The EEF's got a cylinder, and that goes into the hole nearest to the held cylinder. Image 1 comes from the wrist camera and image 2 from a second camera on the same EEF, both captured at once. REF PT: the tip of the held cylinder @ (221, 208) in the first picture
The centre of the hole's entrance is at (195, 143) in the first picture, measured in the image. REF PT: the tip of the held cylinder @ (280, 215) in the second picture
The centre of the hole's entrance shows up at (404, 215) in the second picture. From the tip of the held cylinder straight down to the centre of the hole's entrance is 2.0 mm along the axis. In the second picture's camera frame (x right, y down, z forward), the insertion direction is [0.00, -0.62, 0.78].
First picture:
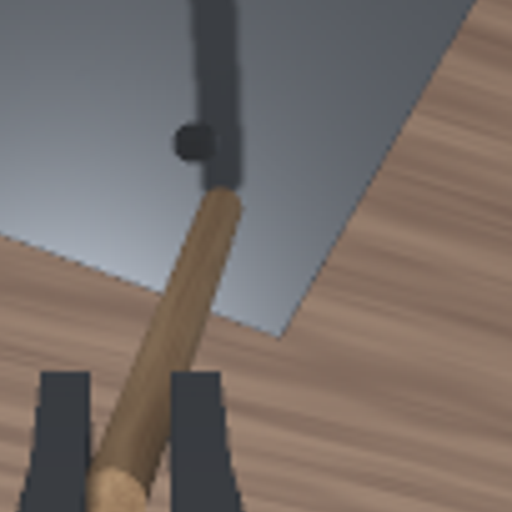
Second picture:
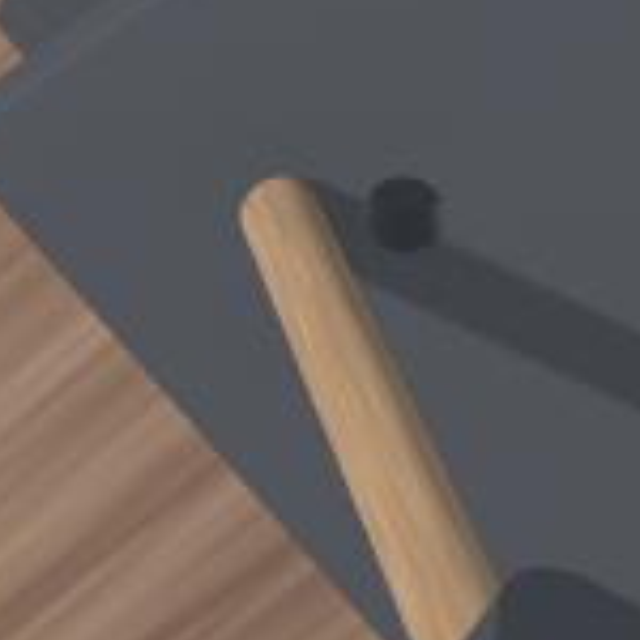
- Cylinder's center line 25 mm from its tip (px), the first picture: (185, 303)
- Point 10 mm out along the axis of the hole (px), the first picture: (199, 193)
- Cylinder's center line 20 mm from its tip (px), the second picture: (356, 389)
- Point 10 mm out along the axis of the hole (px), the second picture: (397, 306)
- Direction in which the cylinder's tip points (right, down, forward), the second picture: [-0.24, -0.57, 0.79]
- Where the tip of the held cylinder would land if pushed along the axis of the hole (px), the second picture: (283, 197)
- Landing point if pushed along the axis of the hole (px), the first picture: (220, 198)

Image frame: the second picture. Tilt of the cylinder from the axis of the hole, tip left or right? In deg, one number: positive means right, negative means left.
-14

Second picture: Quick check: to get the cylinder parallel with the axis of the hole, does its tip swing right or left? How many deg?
14 deg right

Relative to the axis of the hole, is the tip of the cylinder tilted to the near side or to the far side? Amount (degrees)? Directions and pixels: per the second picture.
5 deg to the far side

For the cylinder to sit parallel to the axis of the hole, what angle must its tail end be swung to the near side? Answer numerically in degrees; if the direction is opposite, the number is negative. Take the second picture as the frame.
-5

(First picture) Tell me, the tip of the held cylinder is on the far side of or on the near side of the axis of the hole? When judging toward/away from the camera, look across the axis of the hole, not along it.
Far side

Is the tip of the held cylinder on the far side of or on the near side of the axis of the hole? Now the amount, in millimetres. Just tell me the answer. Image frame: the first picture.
6 mm to the far side
